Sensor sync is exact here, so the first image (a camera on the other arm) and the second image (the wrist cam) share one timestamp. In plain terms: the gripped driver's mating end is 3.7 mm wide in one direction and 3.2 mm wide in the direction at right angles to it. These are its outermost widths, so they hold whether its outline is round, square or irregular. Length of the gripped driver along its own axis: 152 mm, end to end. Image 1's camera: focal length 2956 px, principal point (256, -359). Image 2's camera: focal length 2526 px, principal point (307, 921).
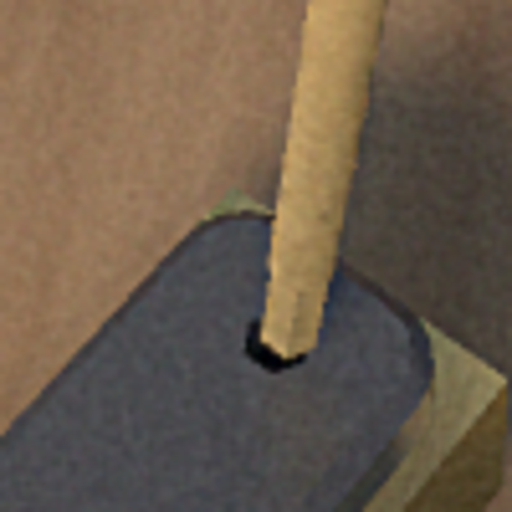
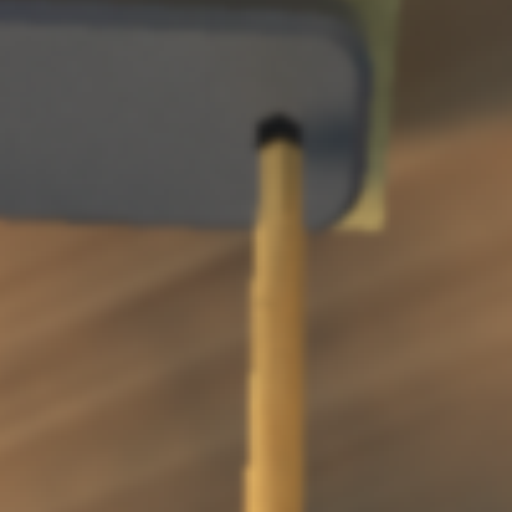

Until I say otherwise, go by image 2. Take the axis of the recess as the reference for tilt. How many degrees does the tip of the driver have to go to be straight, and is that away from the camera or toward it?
8°, away from the camera
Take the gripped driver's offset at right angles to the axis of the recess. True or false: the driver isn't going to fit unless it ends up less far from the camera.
True
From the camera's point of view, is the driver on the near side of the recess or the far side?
The far side.
